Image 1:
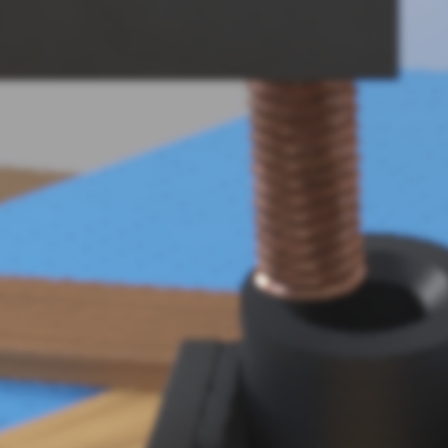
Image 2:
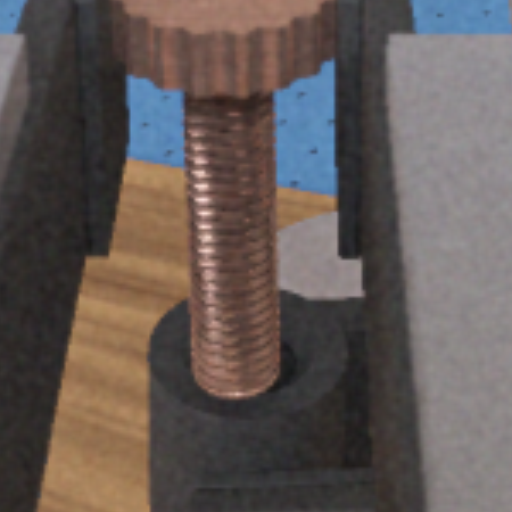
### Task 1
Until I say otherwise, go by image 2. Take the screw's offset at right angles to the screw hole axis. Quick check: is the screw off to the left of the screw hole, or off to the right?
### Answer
It's off to the left.
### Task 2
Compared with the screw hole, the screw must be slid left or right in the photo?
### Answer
Right
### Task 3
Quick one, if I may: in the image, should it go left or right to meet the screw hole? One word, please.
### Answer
right
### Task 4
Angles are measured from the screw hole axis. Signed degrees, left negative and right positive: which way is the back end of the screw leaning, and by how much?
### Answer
-2°
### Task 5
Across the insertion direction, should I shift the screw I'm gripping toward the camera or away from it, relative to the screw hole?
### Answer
I should shift it away from the camera.
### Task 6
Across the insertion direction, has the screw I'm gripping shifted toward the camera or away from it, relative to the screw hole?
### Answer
It has shifted toward the camera.
